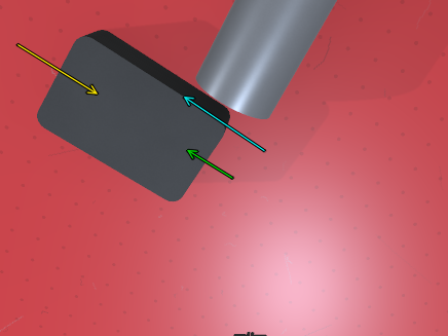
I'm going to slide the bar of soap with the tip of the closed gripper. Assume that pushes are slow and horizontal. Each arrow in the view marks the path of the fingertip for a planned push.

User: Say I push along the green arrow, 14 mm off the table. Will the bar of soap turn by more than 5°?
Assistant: No.

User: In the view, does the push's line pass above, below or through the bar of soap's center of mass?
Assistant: Through it

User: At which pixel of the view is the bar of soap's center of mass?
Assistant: (137, 116)

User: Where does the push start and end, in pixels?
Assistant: From (232, 177) to (188, 150)
